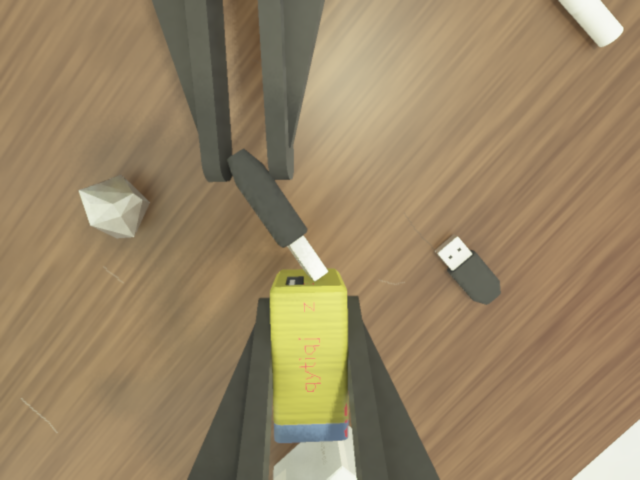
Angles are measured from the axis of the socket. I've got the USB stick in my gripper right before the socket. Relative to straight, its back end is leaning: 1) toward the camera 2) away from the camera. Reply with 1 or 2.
1
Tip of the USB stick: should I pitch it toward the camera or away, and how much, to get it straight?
Toward, 4°
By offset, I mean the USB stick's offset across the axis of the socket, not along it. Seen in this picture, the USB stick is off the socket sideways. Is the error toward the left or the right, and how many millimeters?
Toward the right, 6.3 mm
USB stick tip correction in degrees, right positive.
-33
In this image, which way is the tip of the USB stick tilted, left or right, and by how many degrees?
Right, 33 degrees
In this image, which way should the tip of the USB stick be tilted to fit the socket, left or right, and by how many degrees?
Left, 33 degrees
